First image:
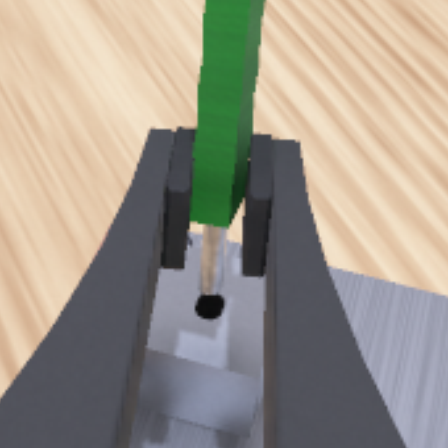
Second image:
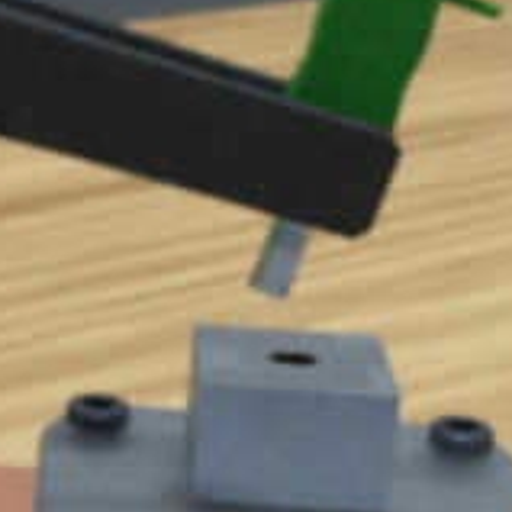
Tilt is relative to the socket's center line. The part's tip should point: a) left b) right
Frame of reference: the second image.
b

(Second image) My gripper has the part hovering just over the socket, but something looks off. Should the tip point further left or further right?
Further right.

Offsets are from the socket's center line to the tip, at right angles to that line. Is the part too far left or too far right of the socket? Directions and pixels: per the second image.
left

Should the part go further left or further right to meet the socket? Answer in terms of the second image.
right

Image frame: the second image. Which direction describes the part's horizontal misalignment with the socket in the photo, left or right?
Left

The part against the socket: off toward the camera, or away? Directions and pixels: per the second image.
toward the camera

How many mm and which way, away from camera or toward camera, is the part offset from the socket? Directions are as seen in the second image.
0.7 mm toward the camera.

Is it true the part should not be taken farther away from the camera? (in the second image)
No

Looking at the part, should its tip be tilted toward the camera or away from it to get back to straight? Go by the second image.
away
